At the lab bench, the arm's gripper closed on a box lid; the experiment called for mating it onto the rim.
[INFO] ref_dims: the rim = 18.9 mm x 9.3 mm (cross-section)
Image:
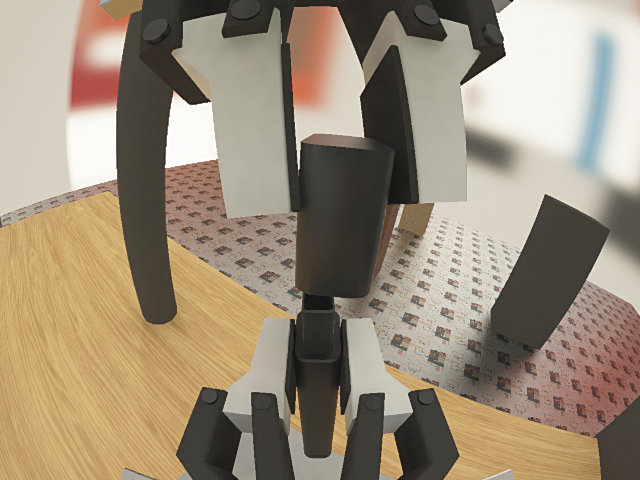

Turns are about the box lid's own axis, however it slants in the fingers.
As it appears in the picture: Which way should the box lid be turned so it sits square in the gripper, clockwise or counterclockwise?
counterclockwise

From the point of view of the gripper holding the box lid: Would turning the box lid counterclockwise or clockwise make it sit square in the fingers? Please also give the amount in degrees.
11.1° counterclockwise

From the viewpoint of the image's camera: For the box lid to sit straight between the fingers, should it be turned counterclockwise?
yes
